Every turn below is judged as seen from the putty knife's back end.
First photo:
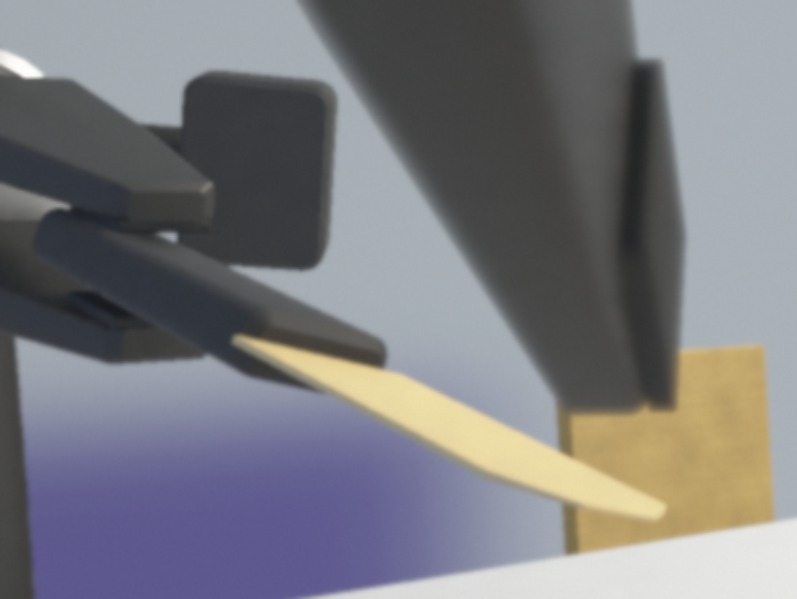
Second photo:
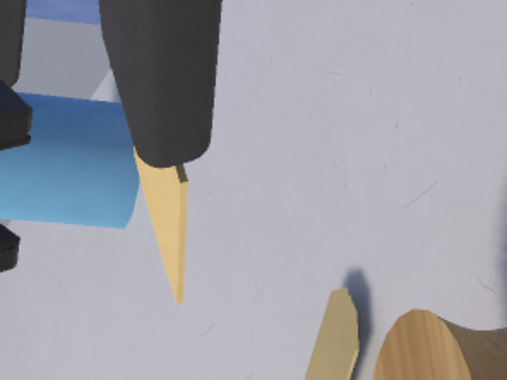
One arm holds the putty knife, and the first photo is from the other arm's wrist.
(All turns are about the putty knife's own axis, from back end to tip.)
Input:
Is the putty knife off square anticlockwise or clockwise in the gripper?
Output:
Anticlockwise
